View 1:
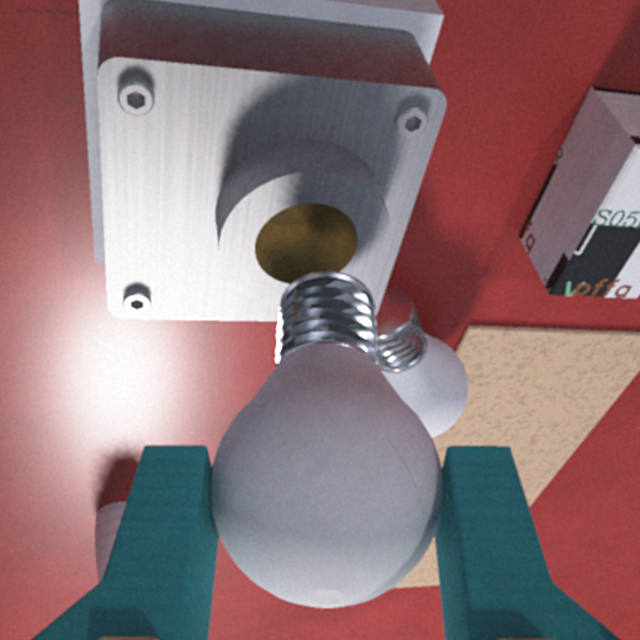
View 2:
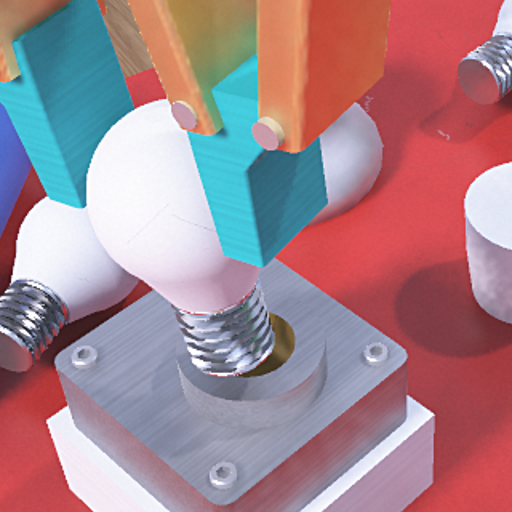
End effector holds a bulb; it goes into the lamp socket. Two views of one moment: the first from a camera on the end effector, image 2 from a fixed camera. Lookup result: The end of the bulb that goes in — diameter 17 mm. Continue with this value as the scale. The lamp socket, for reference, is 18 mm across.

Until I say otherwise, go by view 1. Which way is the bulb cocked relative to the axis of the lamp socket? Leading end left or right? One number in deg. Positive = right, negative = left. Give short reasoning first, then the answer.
Leading end at [327, 304]
50 mm back along its center line: [326, 572]
If it were straight, that would be at [389, 567]
The difference has a component of 62.3 px left
At about 7.57 px/mm, that's 62.3 / 7.57 = 8.2 mm
Its tail end leans asin(8.2 / 50) = 9° that way, so its leading end points right
Answer: 9

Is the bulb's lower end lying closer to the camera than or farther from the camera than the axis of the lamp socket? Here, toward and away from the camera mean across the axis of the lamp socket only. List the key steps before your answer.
View 1: leading end at [327, 304], lamp socket at [306, 246]
View 2: leading end at [233, 348], lamp socket at [250, 343]
Let g be the gap along the axis, d the offset away from view 1's camera, and s the offset to the right in view 1
s ≈ 1.2 mm
In view 1 it looks 10.5 mm out along the axis: 0.65 g + 0.76 d - 0.01 s = 10.5
In view 2 it looks -0.6 mm out along the axis: 0.67 g - 0.62 d - 0.41 s = -0.6
Solving: g = 7.1 mm, d = 7.8 mm
Answer: farther

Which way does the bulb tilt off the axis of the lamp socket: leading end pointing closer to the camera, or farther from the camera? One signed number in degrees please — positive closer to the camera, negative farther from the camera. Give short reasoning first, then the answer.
If it were straight, the bulb would be seen about 46° from end-on
It's seen about 45° from end-on
Its tail end leans 46 - 45 = 1° closer to the camera, so its leading end points farther from the camera
Answer: -1

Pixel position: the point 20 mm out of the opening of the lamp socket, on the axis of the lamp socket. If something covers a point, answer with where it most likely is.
[325, 329]

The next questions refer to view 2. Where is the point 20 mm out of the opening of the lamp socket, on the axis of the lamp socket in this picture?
[240, 272]

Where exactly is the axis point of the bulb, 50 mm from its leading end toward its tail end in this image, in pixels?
[163, 131]

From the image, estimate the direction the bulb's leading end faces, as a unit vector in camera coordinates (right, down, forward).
[0.14, 0.74, 0.65]

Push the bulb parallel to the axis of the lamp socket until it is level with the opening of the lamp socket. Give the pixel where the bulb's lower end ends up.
[237, 372]

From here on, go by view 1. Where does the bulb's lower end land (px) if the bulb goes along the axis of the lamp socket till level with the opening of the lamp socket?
[320, 277]
